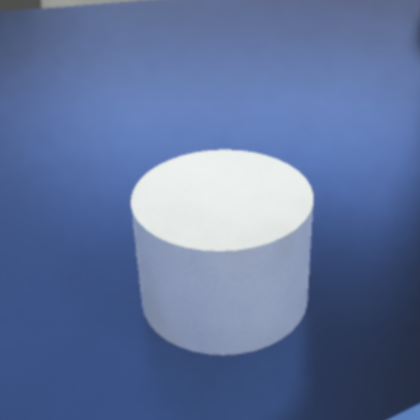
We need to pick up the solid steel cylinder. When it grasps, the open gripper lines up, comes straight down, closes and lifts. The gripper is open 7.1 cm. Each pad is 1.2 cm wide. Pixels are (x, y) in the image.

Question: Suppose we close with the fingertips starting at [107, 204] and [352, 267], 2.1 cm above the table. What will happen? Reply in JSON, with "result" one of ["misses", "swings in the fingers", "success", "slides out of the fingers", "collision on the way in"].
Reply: {"result": "success"}
